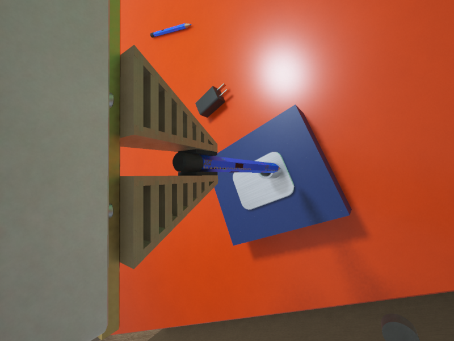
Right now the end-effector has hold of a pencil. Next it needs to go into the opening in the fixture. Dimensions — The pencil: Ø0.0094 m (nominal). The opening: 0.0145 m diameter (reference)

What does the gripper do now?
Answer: Move the pencil 2.5 mm toward the bottom of the picture and 17.9 mm further from the camera. Then slide it straight in.
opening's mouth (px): x=265, y=170
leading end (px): x=280, y=168
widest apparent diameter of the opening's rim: 13 px
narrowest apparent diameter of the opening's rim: 12 px
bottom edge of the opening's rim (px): x=264, y=176
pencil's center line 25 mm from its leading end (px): x=270, y=167
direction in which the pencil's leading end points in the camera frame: [0.58, 0.01, 0.82]
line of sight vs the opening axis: 24 deg
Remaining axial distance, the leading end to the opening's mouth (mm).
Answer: Can't tell exactly at this size: roughly 0 to 21 mm. A closer look would settle it.
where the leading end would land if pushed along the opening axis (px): x=280, y=168
